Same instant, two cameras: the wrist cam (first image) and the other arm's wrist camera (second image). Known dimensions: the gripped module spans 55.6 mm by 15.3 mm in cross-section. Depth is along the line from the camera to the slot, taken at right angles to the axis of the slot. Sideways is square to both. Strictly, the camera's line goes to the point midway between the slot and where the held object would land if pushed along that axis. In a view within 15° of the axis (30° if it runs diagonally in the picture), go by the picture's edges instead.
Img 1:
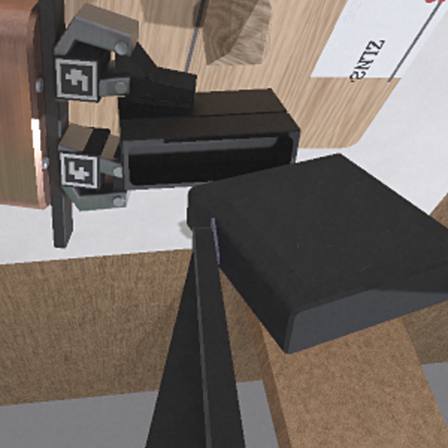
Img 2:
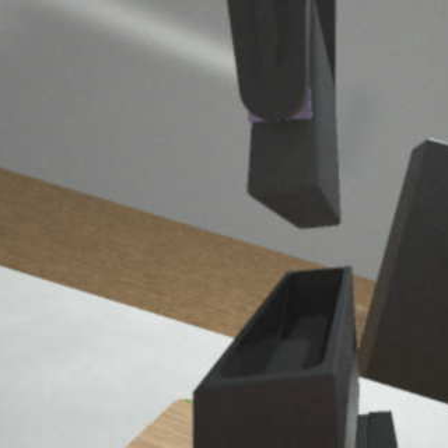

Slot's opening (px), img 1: [210, 161]
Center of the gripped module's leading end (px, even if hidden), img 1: [265, 187]
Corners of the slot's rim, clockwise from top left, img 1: [128, 145], [294, 136], [288, 177], [129, 186]
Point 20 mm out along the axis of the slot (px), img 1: [222, 194]
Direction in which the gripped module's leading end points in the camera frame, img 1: [-0.34, -0.48, 0.81]
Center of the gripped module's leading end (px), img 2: [305, 214]
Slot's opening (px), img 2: [301, 304]
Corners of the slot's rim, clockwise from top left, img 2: [290, 272], [345, 267], [322, 368], [212, 379]
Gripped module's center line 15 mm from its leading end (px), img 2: [305, 162]
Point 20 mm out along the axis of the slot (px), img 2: [297, 215]
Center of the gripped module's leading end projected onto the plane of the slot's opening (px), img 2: [308, 285]
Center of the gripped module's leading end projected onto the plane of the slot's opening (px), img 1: [250, 157]
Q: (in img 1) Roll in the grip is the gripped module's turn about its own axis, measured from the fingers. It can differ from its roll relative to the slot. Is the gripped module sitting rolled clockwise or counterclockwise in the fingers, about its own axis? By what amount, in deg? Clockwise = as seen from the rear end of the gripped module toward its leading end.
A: 0.2° counterclockwise
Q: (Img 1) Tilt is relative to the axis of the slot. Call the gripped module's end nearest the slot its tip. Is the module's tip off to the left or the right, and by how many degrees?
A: The left, 15.2°
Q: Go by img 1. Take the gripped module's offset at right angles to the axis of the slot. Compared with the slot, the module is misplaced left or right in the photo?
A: Right
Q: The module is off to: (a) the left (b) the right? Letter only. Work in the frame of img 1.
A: b
